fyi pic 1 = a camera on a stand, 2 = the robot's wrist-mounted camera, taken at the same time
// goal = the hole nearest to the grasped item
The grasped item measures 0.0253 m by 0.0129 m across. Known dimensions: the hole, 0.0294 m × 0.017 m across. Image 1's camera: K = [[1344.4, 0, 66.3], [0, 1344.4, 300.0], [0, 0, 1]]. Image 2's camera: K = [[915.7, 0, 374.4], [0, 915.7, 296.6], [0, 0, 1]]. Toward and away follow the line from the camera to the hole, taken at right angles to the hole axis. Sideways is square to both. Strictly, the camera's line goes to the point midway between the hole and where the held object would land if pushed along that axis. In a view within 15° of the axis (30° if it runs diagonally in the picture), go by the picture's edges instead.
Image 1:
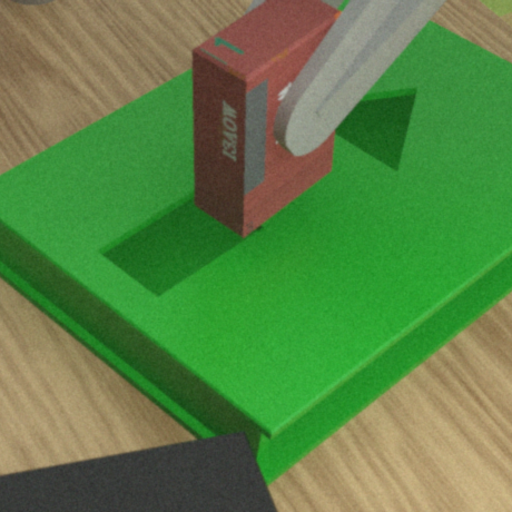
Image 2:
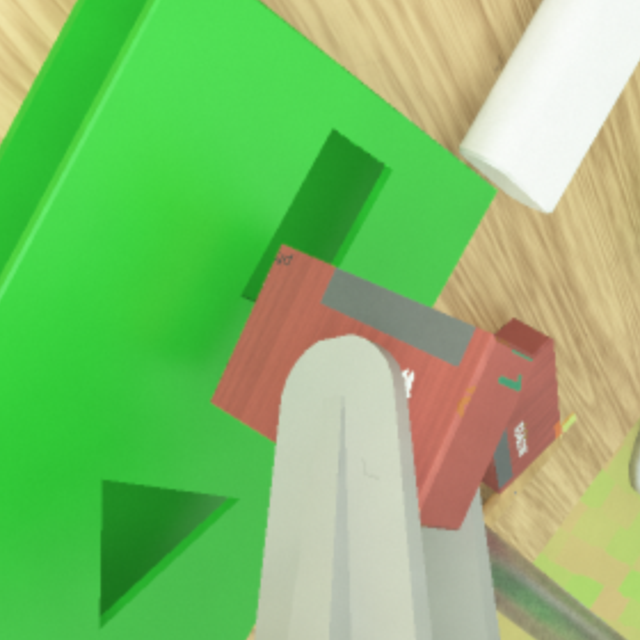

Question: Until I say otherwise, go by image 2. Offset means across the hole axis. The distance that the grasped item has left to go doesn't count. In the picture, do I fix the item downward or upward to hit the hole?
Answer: Fix it upward in the picture.
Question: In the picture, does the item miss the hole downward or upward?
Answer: It misses downward in the picture.
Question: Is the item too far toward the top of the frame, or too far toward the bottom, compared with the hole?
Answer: Too far toward the bottom
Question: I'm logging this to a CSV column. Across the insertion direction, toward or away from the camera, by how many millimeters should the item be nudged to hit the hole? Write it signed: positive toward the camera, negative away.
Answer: -3.8
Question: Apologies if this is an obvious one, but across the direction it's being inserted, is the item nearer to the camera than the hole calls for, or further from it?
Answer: nearer
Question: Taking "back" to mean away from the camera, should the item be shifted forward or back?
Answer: back
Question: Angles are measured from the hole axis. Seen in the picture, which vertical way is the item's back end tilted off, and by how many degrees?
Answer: Up, 6°
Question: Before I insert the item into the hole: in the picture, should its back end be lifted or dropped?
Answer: Dropped
